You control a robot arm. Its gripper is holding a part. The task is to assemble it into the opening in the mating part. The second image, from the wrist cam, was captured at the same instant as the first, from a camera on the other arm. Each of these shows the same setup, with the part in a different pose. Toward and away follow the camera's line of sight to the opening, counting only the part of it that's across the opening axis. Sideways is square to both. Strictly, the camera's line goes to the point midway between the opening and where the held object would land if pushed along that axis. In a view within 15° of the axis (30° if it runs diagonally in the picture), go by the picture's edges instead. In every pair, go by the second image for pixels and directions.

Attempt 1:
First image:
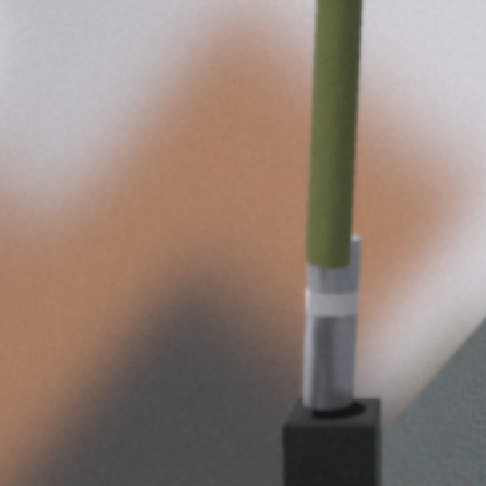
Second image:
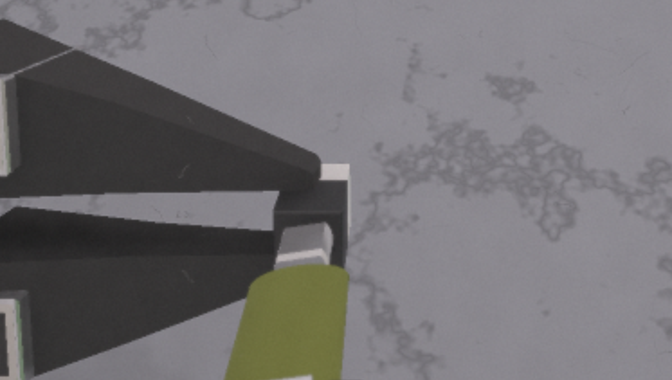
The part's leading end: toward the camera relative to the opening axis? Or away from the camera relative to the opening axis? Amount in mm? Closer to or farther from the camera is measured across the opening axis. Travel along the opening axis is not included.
Toward, 1.6 mm
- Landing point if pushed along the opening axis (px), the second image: (308,235)
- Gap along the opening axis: 1.2 mm

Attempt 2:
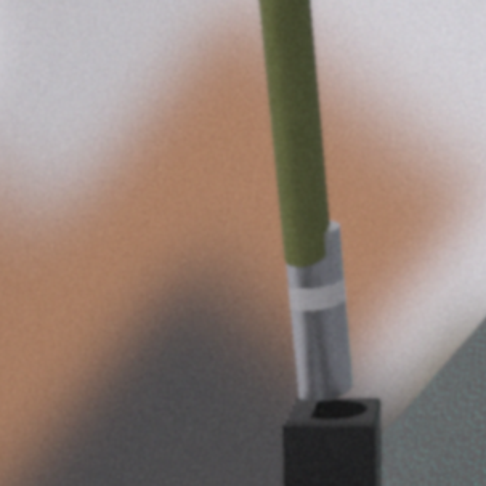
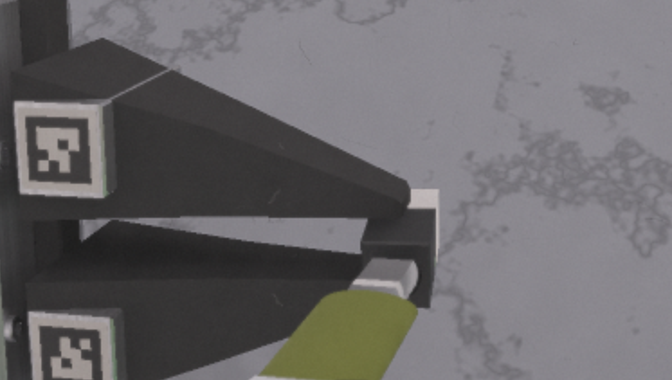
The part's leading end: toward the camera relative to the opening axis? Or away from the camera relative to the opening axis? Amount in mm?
Toward, 1.5 mm
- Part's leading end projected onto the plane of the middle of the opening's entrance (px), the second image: (394,266)
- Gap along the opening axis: 2.8 mm

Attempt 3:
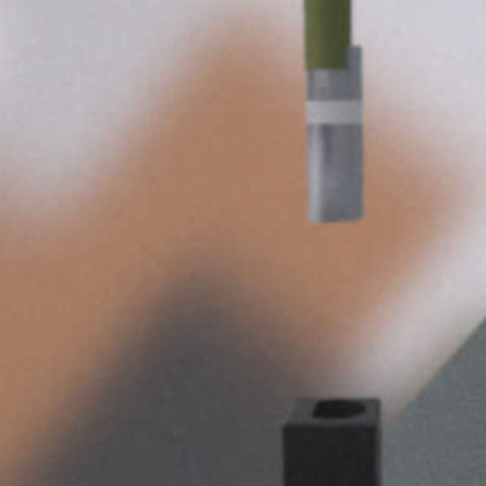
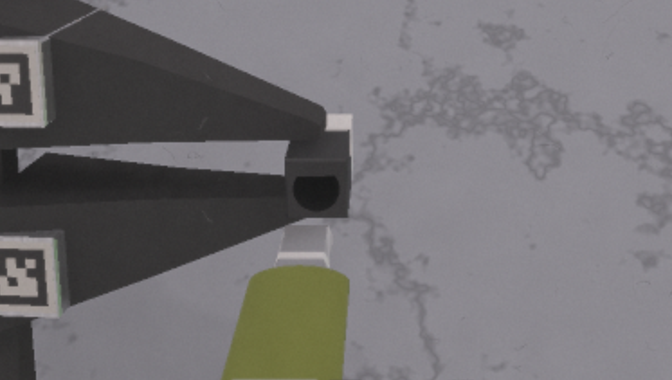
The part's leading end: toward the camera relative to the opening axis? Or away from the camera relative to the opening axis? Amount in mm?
0.0 mm
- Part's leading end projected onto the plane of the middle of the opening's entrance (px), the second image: (316,189)
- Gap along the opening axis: 25.4 mm

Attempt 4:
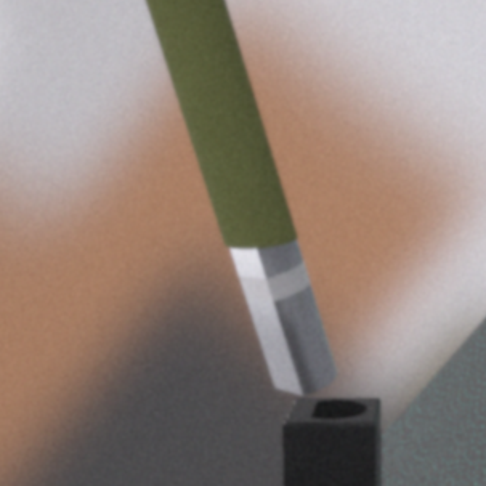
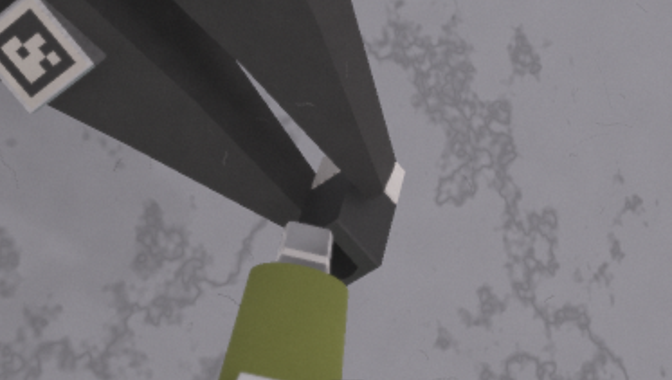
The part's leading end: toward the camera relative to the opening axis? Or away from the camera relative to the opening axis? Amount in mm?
Toward, 6.9 mm
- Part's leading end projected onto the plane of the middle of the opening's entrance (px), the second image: (314,219)
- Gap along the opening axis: 5.7 mm

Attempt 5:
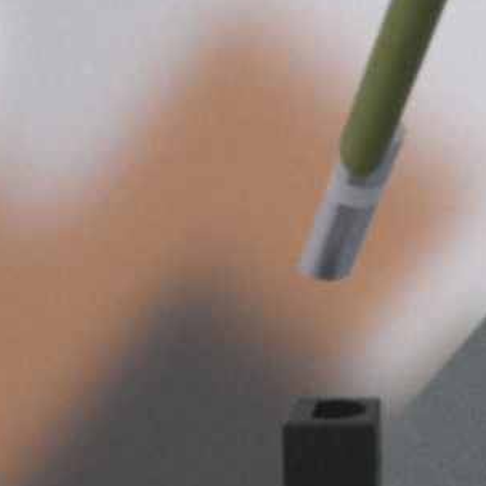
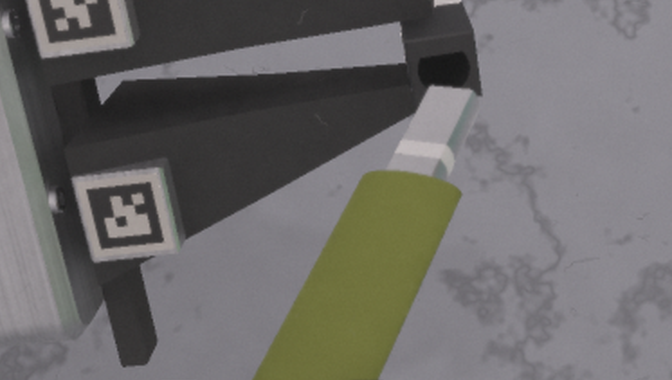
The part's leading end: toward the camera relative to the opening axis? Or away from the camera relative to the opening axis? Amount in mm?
Toward, 1.4 mm
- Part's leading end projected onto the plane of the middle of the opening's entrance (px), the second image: (443,61)
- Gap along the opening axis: 20.0 mm

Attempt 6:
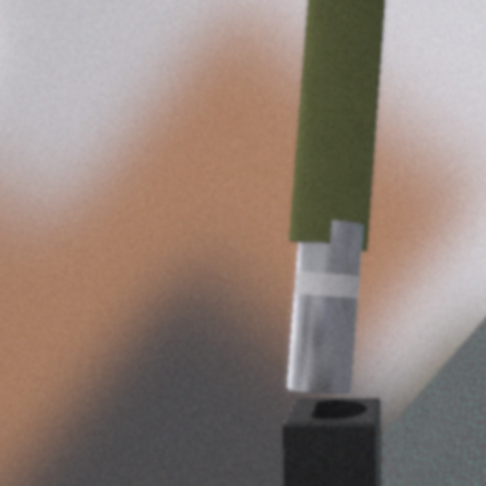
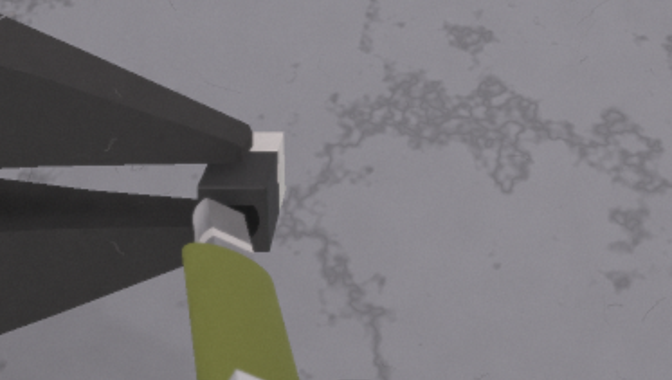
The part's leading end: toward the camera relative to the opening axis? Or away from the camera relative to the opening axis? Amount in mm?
Toward, 0.8 mm
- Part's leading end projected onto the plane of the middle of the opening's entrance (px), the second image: (220,210)
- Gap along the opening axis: 3.1 mm
